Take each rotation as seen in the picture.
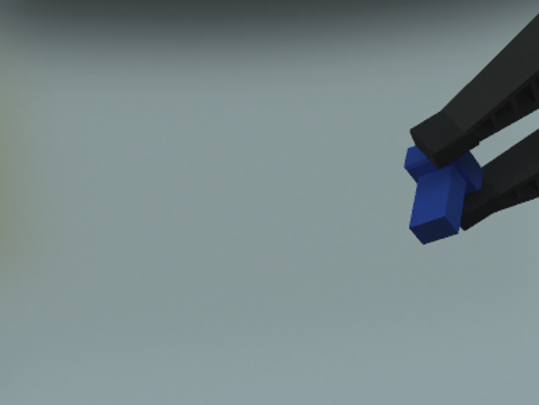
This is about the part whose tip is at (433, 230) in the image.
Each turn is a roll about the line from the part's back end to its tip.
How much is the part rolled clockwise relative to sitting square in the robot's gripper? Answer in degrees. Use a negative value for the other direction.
-13
